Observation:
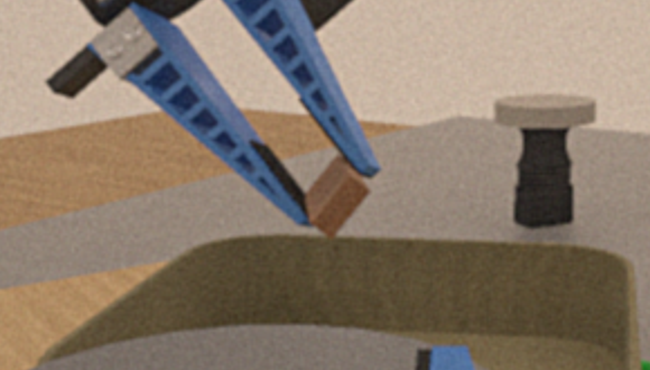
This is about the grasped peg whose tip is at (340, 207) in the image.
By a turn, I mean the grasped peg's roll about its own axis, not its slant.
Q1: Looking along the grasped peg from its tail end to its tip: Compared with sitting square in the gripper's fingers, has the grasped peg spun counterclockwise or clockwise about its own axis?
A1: Clockwise
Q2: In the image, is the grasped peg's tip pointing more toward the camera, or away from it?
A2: Toward
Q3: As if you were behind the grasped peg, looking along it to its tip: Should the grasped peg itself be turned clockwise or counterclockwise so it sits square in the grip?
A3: Counterclockwise
